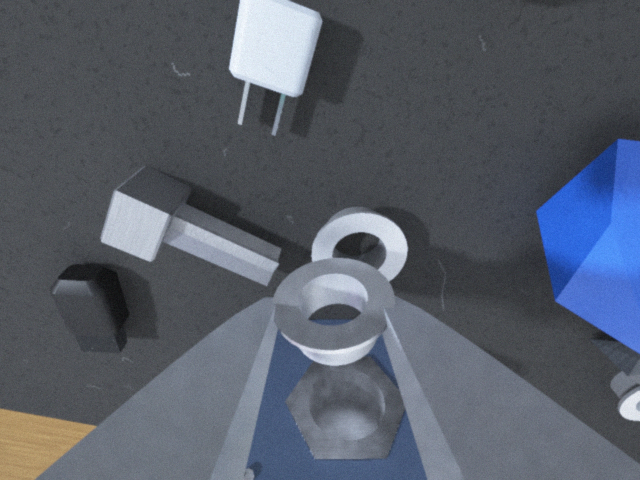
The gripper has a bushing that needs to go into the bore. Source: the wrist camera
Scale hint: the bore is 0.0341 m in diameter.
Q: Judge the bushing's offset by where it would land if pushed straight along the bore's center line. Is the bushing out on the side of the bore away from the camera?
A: Yes
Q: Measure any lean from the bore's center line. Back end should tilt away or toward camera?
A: away
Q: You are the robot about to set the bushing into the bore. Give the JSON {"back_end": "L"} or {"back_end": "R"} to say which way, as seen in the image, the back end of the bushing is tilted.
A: {"back_end": "L"}
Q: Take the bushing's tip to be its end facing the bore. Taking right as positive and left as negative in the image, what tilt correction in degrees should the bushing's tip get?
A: -5.5°
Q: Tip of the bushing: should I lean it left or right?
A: Left.
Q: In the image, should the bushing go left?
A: No
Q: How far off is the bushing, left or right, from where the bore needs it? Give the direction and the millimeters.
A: 5.7 mm left
